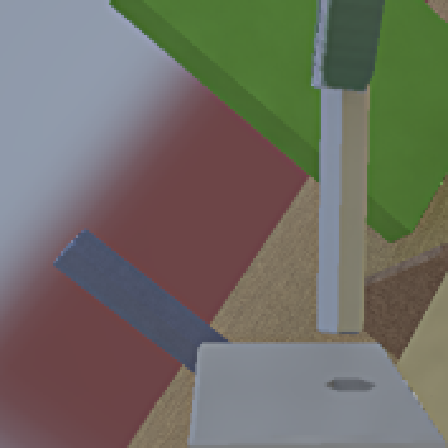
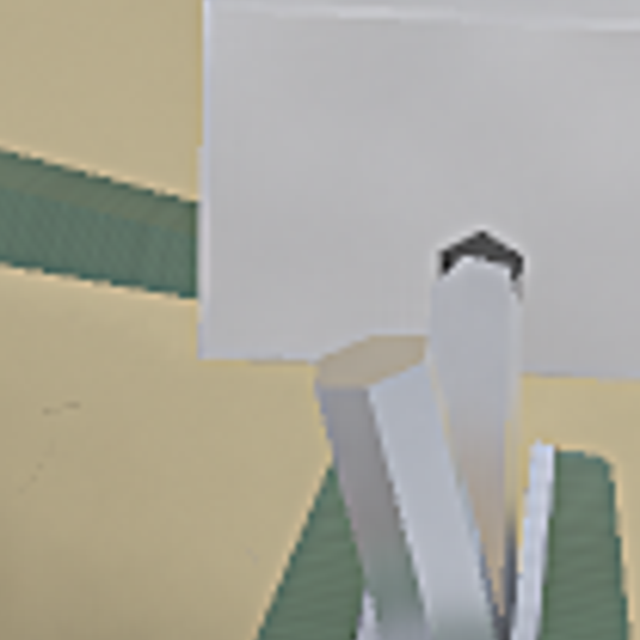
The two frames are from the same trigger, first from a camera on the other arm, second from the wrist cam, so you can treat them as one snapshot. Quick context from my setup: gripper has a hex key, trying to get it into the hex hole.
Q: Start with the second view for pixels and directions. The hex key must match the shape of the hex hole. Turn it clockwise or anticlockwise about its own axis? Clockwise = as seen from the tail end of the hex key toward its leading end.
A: Clockwise
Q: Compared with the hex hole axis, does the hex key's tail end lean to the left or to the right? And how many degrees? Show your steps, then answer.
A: Leading end at (476,294)
30 mm back along its center line: (463,522)
If it were straight, that would be at (441,519)
The difference has a component of 22.5 px to the right
At about 19.88 px/mm, that's 22.5 / 19.88 = 1.1 mm
Its tail end leans asin(1.1 / 30) = 2° that way, so its leading end points to the left
Answer: Right, 2 degrees
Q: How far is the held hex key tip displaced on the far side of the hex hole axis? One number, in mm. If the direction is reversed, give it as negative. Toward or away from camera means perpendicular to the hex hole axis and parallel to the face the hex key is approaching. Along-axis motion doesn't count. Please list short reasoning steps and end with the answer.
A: The second view: leading end at (476,294), hex hole at (480,275)
The first view: leading end at (340,330), hex hole at (350,385)
Let g be the gap along the axis, d the offset away from the second view's camera, and s the offset to the right in the second view
s ≈ -0.1 mm
In the second view it looks 1.2 mm out along the axis: 0.37 g + 0.93 d = 1.2
In the first view it looks 6.0 mm out along the axis: 0.96 g + 0.01 d + 0.26 s = 6.0
Solving: g = 6.3 mm, d = -1.2 mm
Answer: -1.2
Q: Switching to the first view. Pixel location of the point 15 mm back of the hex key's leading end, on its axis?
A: (343,198)
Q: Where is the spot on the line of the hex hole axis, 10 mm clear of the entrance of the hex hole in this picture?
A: (352,298)
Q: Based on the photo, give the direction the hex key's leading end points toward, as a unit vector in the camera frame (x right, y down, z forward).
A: [-0.02, 0.99, 0.10]
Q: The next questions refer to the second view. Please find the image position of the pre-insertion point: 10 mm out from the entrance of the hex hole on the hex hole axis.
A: (471,336)
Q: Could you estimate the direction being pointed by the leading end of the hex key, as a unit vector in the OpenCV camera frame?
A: [0.00, -0.18, 0.98]
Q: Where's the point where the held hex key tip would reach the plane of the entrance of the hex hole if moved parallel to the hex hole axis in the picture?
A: (481,257)
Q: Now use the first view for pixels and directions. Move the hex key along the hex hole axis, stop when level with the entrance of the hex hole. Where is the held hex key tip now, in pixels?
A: (339,385)
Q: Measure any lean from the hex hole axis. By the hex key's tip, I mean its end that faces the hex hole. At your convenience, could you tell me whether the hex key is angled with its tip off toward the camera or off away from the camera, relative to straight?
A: Toward
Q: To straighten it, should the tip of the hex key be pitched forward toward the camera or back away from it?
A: The tip should be pitched back away from the camera.
